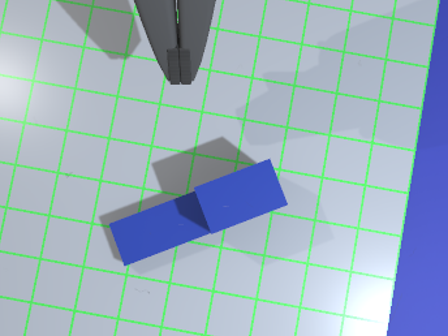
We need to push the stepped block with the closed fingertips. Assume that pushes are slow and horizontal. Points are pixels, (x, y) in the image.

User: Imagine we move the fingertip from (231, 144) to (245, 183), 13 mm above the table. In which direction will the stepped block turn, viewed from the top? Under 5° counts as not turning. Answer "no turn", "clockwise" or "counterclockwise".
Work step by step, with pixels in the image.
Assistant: In the image, it goes mostly down.
The center of mass is at (217, 206).
The push's line passes right of the center of mass.
Pushing down, right of the center of mass, turns it clockwise.
Answer: clockwise
